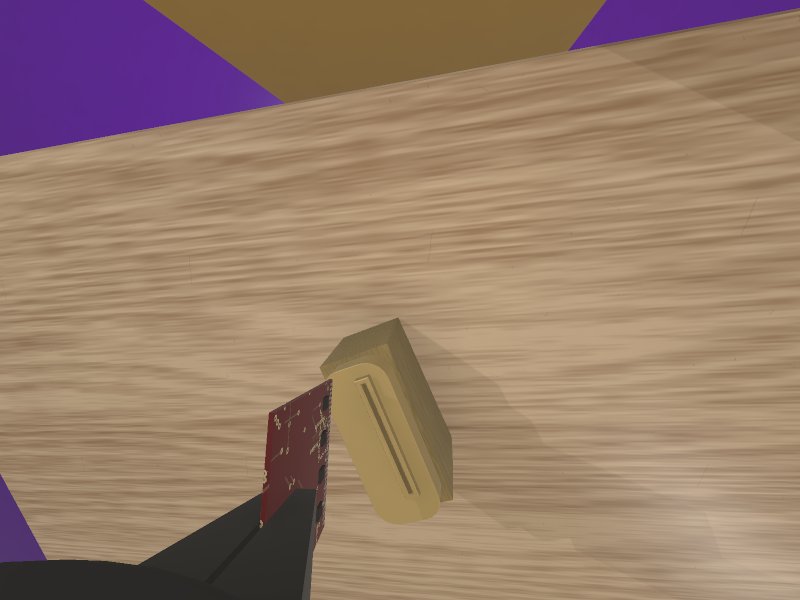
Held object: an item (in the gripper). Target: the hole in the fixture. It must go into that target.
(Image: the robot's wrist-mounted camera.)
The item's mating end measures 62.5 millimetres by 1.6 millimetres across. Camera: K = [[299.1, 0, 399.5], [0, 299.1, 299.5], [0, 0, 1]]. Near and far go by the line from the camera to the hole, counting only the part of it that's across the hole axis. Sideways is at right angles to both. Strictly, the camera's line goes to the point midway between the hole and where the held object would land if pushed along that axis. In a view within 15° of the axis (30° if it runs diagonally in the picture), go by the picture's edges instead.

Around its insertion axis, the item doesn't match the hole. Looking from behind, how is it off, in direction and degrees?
Clockwise by 23°

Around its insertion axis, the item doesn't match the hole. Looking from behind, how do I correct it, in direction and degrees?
Counter-clockwise by 23°

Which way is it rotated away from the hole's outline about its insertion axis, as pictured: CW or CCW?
CW

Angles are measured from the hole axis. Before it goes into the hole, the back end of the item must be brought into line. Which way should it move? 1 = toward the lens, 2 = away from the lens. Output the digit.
2

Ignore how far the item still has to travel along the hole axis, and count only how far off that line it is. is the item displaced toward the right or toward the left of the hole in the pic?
toward the left
